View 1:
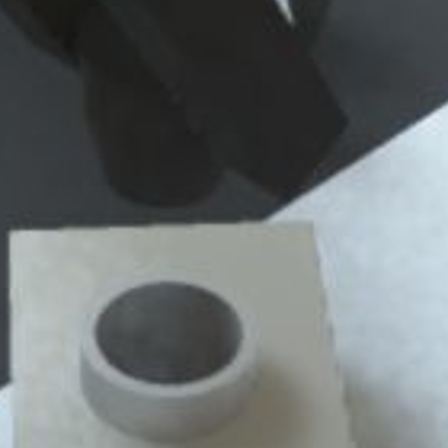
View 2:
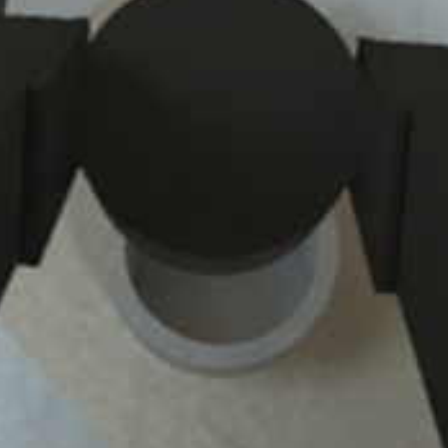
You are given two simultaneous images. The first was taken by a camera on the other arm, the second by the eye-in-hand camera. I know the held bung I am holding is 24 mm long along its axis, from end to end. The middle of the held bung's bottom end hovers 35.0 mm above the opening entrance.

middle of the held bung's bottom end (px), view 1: [163, 166]

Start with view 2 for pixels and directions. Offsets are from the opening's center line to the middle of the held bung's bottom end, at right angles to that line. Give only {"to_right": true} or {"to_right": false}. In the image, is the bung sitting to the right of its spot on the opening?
{"to_right": false}

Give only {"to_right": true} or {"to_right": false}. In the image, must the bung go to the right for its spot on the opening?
{"to_right": true}
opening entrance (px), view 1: [168, 332]
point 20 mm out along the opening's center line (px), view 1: [170, 241]
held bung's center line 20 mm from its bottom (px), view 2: [217, 120]

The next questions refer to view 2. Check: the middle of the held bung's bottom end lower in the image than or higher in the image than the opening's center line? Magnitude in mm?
lower, 0.8 mm

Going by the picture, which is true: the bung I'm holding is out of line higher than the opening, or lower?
lower
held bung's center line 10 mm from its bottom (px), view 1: [165, 113]
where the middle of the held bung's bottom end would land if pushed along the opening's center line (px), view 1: [160, 331]
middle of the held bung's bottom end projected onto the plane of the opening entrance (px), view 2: [212, 250]
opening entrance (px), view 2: [221, 244]
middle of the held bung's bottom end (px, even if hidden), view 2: [213, 178]

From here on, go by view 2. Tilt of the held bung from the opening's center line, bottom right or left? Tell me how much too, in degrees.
left, 1°
